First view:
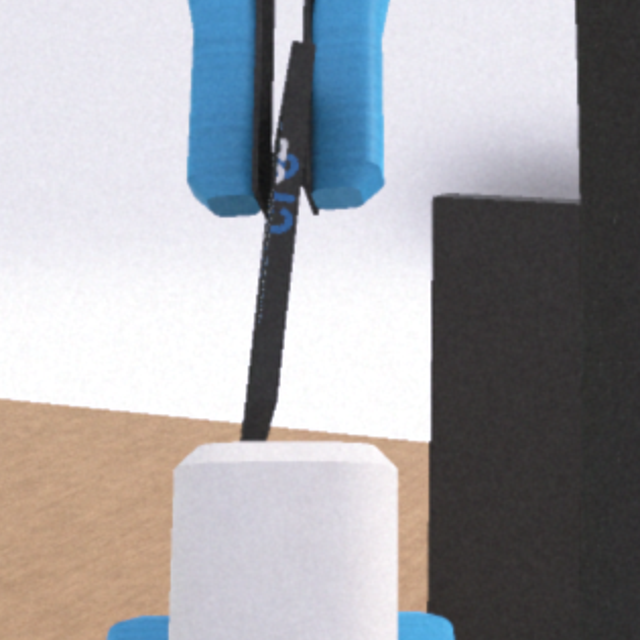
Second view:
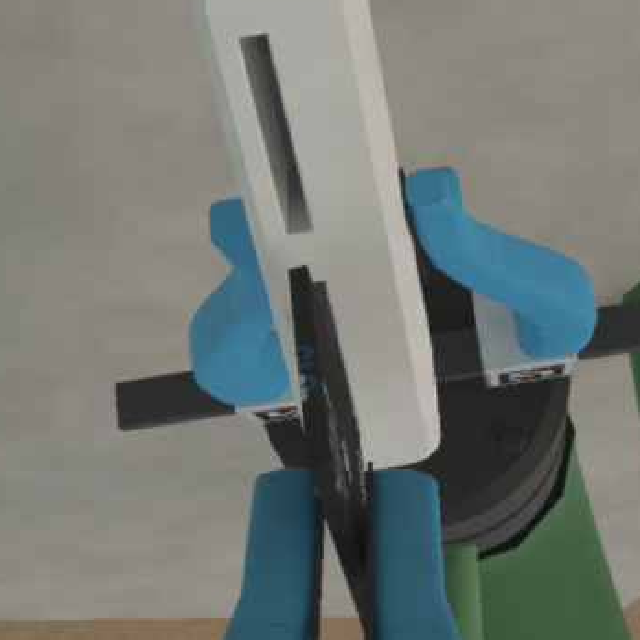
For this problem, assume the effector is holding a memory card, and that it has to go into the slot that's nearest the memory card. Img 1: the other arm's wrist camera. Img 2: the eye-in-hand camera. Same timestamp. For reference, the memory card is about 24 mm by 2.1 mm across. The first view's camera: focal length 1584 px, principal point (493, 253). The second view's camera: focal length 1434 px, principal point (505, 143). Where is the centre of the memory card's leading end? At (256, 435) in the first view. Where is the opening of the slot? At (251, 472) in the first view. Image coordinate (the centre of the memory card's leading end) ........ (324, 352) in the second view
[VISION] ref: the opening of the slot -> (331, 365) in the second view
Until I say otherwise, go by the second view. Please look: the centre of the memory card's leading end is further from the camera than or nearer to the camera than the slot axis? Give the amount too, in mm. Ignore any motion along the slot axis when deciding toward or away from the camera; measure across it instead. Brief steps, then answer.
The second view: leading end at (324, 352), slot at (331, 365)
The first view: leading end at (256, 435), slot at (251, 472)
Let g be the gap along the axis, d the offset away from the second view's camera, and s the offset to the right in the second view
s ≈ -0.7 mm
In the second view it looks -1.5 mm out along the axis: 0.68 g + 0.73 d = -1.5
In the first view it looks 3.1 mm out along the axis: 0.99 g + 0.12 d + 0.02 s = 3.1
Solving: g = 3.8 mm, d = -5.6 mm
So: 5.6 mm nearer
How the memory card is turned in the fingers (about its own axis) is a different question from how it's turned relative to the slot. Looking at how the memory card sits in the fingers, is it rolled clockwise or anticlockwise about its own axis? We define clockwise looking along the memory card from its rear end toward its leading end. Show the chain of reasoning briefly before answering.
Across its leading end, its midline runs from (315, 354) to (333, 350)
Square in the fingers, that would run from (315, 352) to (334, 352)
So it's rolled about 15° anticlockwise
So: anticlockwise
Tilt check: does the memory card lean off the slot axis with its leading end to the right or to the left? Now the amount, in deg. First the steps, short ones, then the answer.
Leading end at (324, 352)
30 mm back along its center line: (349, 545)
If it were straight, that would be at (326, 569)
The difference has a component of 23.2 px to the right
At about 10.8 px/mm, that's 23.2 / 10.8 = 2.1 mm
Its rear end leans asin(2.1 / 30) = 4° that way, so its leading end points to the left
So: 4° left
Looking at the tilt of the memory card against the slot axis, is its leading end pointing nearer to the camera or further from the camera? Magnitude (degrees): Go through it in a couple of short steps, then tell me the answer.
Leading end at (324, 352)
30 mm back along its center line: (349, 545)
If it were straight, that would be at (326, 569)
The difference has a component of 21.1 px nearer to the camera
At about 7.16 px/mm, that's 21.1 / 7.16 = 2.9 mm
Its rear end leans asin(2.9 / 30) = 6° that way, so its leading end points further from the camera
So: 6° further
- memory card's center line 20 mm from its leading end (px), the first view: (280, 219)
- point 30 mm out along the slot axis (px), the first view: (258, 125)
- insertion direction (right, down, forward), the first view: [0.02, 0.97, -0.25]
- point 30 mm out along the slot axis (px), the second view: (334, 575)
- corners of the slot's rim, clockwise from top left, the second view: (299, 286), (324, 282), (360, 438), (337, 442)
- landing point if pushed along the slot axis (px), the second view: (324, 329)
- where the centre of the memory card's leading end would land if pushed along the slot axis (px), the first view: (255, 480)
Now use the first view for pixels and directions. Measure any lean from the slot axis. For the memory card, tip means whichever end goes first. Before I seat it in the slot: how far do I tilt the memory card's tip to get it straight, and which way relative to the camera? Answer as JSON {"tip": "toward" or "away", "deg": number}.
{"tip": "away", "deg": 5}
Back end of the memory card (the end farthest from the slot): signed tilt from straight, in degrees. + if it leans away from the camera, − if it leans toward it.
5°
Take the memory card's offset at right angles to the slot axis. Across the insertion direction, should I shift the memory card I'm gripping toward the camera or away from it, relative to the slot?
I should shift it toward the camera.
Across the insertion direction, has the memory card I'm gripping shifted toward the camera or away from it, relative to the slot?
It has shifted away from the camera.
